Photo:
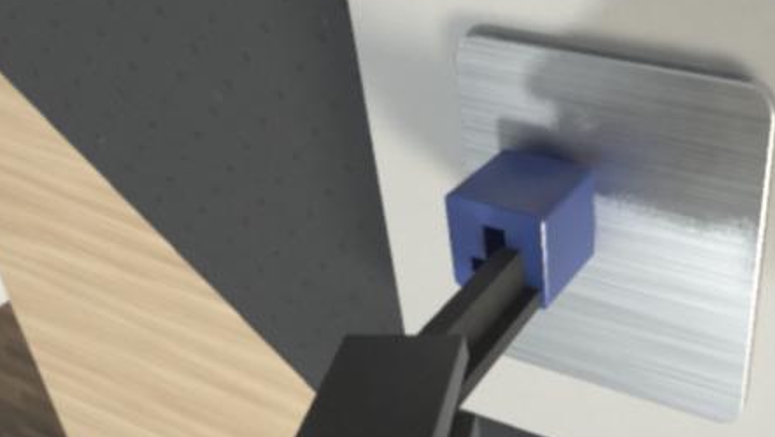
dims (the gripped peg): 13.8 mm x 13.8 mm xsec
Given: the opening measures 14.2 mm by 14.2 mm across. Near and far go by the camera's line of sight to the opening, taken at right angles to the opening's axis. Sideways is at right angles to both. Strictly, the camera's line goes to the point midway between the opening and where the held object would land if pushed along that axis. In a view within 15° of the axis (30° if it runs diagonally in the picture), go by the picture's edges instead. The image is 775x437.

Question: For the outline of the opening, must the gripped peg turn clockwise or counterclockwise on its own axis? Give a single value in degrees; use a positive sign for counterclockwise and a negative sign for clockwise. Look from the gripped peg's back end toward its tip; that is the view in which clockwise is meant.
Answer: -1.5
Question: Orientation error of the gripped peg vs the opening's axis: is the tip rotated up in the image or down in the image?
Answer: up
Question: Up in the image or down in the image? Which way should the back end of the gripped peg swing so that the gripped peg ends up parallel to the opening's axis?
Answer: up
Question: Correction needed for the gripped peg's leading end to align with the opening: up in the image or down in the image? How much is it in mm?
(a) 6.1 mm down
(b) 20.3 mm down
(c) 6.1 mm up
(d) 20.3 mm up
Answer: c
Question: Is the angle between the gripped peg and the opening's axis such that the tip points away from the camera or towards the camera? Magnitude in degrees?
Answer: 1.5° away
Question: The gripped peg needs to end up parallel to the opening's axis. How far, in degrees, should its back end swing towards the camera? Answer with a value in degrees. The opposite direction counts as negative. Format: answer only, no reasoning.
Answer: -1.5
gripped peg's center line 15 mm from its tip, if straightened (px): (478, 309)
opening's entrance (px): (495, 253)
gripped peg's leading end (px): (513, 273)
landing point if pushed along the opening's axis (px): (514, 272)
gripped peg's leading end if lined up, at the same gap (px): (494, 254)
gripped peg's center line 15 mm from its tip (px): (480, 310)
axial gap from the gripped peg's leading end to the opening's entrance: 0.4 mm
